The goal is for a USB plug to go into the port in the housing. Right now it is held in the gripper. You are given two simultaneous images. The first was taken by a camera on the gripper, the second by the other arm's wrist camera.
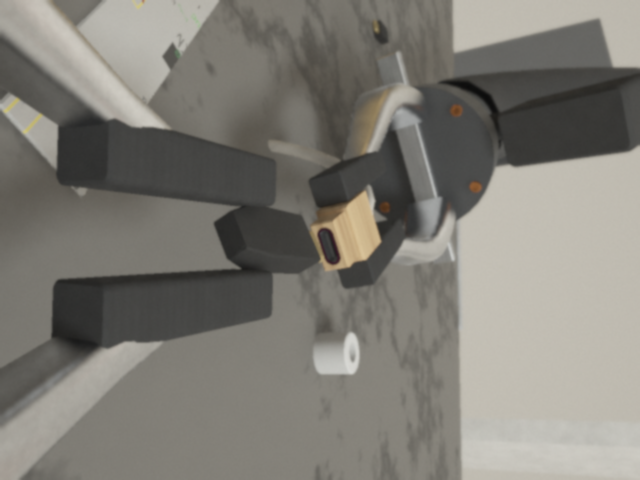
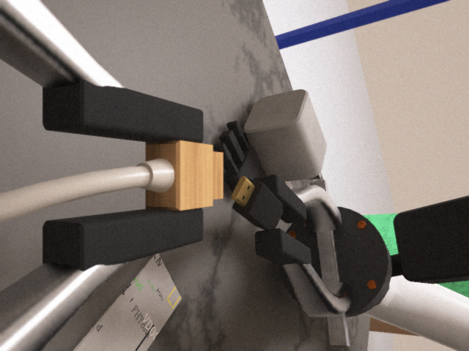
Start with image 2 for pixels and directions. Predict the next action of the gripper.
Tilt the USB plug's back end 24° toward the top of the picture, pivoting on its tip. Roll it 18° clockwise, as seen from its back end. Shift the USB plug 4 mm toward the top of the picture and 2 mm to the far side. Then slide it straight in.
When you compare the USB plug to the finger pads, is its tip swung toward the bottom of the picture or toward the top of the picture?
up
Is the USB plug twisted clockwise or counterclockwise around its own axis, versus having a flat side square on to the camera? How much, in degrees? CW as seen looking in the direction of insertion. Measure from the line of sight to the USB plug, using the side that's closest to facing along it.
clockwise, 18°
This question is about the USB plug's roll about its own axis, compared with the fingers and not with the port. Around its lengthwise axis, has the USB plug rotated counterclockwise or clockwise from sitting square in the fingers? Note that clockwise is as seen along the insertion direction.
counterclockwise
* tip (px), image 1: (314, 246)
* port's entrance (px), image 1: (328, 246)
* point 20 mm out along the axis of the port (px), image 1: (296, 276)
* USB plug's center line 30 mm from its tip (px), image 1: (237, 236)
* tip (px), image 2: (238, 187)
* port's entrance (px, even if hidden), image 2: (212, 175)
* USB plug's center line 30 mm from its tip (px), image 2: (271, 217)
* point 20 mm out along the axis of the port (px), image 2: (243, 175)
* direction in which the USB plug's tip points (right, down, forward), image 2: [-0.42, -0.40, -0.81]
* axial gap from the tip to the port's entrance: 12 mm
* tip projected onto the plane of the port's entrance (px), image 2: (220, 188)
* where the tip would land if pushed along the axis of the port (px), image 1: (332, 231)
